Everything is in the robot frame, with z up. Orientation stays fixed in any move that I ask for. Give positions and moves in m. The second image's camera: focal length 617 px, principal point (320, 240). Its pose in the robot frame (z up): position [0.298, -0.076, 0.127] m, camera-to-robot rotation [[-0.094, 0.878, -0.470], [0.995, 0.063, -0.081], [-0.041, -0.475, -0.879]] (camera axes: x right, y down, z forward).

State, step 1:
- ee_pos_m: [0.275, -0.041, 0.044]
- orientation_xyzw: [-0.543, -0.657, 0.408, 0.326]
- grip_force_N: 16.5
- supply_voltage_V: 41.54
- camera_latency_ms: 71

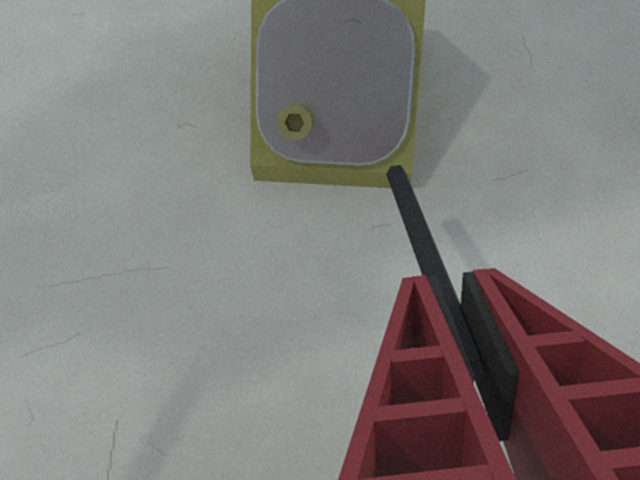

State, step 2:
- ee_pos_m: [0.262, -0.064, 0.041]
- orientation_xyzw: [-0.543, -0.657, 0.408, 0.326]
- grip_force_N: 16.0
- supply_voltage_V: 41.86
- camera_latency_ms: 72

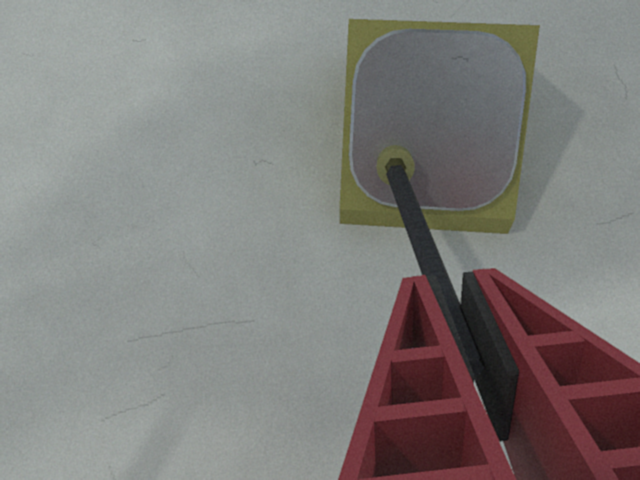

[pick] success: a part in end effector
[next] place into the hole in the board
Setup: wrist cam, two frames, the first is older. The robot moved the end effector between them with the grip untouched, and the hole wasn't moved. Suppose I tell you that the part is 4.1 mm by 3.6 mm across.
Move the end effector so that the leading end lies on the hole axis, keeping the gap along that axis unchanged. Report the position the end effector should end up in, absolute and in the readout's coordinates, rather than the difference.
[0.262, -0.064, 0.041]

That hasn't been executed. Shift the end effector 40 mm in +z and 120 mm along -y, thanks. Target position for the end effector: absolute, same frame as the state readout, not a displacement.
[0.262, -0.184, 0.081]
